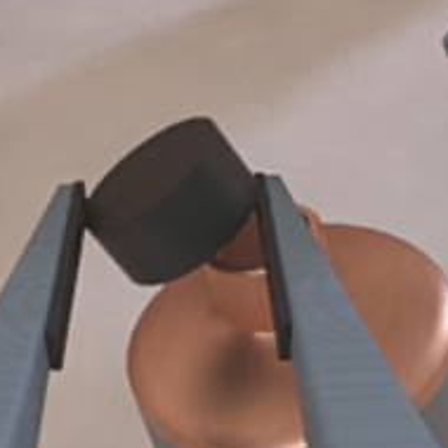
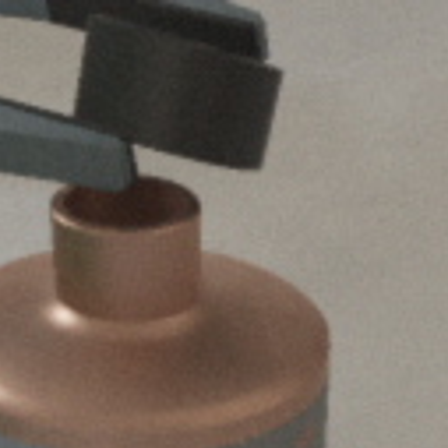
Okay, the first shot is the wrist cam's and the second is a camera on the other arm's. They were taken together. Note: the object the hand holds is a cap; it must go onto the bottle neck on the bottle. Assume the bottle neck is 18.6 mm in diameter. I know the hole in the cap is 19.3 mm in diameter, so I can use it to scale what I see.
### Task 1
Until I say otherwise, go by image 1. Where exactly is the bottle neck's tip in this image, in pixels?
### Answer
(259, 234)
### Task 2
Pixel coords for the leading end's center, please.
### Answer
(192, 227)
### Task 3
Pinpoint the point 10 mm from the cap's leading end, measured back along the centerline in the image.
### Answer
(153, 178)
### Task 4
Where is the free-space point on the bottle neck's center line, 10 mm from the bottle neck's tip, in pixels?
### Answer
(243, 177)
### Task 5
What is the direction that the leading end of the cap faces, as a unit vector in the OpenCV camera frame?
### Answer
[0.58, 0.75, 0.33]
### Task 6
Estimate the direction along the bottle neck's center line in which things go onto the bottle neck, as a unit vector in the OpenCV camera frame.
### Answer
[0.27, 0.86, 0.43]
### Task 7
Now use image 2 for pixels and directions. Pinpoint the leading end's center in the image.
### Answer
(168, 144)
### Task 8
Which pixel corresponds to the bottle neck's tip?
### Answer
(125, 201)
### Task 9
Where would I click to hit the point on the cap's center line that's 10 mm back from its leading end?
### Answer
(185, 55)
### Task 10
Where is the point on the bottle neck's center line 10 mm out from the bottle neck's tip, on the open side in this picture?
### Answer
(121, 114)
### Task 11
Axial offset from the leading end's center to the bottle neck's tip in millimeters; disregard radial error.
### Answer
4 mm
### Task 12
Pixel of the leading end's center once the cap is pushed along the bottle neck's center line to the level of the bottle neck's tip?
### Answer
(169, 178)
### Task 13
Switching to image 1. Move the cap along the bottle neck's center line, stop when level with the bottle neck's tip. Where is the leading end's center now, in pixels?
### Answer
(200, 249)
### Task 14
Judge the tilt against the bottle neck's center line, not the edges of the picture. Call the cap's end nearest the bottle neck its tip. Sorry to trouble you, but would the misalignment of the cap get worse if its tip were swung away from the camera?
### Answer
No
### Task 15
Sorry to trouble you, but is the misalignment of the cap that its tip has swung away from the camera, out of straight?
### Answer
No
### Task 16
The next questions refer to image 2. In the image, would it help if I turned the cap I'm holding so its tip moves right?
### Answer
Yes
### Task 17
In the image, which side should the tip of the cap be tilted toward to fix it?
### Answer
Right
